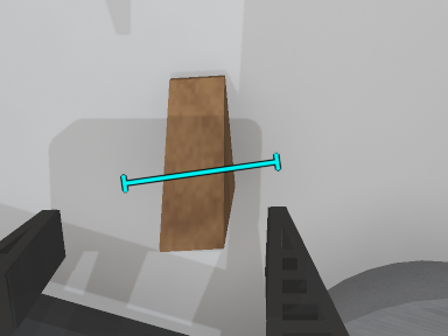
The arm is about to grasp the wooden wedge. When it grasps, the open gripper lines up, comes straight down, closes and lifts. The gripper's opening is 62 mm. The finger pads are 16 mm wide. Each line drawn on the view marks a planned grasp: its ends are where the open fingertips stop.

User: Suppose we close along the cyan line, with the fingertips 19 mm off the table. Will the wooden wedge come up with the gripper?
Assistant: Yes
